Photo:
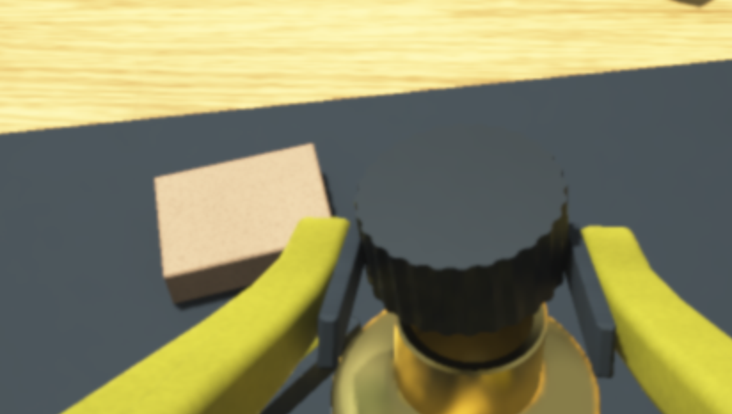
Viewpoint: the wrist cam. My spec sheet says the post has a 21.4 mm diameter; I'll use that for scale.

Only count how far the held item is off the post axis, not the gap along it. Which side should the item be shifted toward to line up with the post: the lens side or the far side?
the lens side
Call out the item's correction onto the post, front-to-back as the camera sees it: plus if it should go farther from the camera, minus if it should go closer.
-1 mm
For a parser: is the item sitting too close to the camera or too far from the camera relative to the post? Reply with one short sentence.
It is too far from the camera.
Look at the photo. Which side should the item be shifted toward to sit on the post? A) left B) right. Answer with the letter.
B
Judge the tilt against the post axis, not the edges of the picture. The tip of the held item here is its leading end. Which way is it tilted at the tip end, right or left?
right
